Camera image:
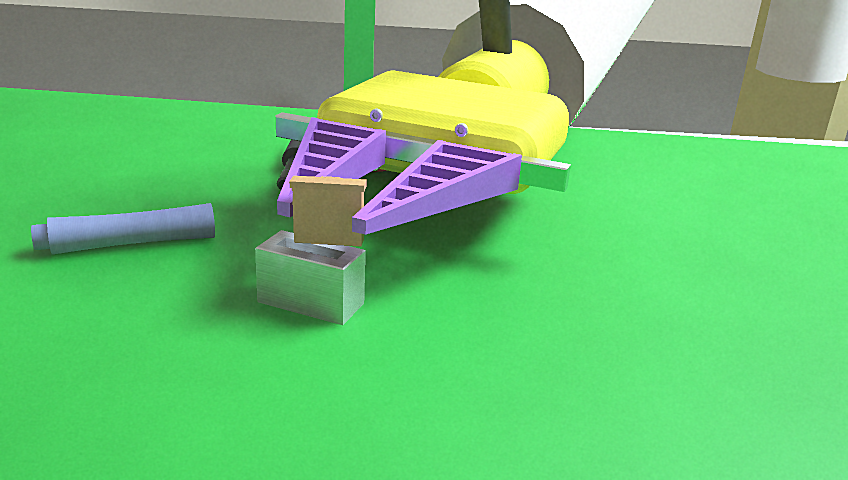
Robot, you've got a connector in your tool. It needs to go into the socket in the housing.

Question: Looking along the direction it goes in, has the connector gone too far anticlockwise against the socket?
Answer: Yes
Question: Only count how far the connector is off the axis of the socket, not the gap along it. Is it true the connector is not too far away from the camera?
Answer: Yes
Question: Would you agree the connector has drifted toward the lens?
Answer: Yes
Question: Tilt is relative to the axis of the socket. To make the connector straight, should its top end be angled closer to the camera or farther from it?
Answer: It should be angled closer to the camera.
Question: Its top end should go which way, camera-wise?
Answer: Toward the camera.
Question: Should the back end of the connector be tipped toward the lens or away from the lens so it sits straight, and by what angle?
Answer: Toward the lens, 2.5°
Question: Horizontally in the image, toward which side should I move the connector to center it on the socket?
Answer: The left.
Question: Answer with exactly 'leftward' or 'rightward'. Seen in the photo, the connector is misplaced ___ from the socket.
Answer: rightward
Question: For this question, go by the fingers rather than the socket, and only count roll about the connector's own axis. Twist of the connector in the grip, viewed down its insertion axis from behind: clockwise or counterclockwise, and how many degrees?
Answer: Counterclockwise 17.5°
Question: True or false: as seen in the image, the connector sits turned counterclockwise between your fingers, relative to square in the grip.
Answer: True
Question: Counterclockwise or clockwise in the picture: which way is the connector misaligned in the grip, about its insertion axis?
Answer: counterclockwise
